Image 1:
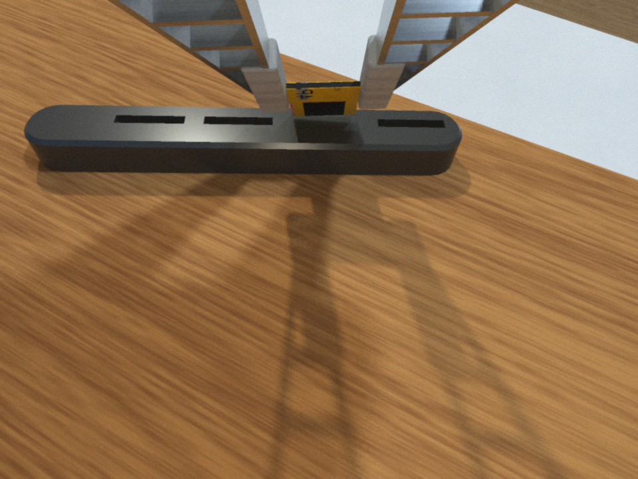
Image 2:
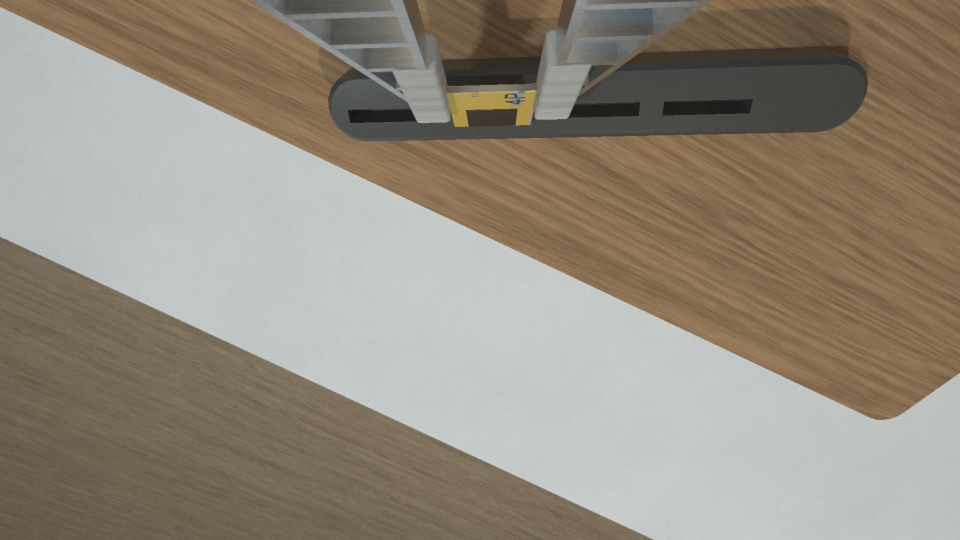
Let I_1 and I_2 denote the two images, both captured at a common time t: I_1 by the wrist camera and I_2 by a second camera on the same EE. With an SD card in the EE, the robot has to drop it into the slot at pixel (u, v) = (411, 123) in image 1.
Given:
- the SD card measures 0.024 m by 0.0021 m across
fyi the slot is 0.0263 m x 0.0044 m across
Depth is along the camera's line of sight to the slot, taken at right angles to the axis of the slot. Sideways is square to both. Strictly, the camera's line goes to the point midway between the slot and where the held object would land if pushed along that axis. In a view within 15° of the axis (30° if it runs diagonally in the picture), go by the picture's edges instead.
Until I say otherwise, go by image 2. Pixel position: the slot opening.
(388, 115)

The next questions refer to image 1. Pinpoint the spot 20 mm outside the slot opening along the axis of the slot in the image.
(423, 79)

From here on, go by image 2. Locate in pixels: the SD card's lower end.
(492, 122)

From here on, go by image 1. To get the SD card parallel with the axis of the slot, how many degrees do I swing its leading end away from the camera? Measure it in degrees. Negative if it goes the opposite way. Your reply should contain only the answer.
-34.6

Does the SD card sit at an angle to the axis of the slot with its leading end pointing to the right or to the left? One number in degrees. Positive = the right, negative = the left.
-2.5

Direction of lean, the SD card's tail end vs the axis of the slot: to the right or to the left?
Right

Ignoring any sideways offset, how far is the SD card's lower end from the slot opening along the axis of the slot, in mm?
2 mm

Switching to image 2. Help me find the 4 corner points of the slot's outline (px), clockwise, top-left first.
(347, 109), (427, 107), (428, 121), (350, 123)

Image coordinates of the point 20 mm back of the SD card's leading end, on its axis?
(492, 103)

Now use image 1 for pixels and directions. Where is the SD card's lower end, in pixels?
(323, 113)

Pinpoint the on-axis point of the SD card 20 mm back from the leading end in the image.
(323, 96)

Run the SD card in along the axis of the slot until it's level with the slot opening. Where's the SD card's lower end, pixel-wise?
(323, 117)

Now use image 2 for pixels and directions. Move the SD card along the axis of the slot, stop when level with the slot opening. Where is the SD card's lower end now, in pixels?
(493, 120)

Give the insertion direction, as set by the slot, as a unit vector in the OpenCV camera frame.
[0.08, -0.55, 0.83]

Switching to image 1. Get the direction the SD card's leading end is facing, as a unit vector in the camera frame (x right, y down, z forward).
[0.03, 0.02, 1.00]

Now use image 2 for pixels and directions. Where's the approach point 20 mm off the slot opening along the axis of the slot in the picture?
(373, 137)
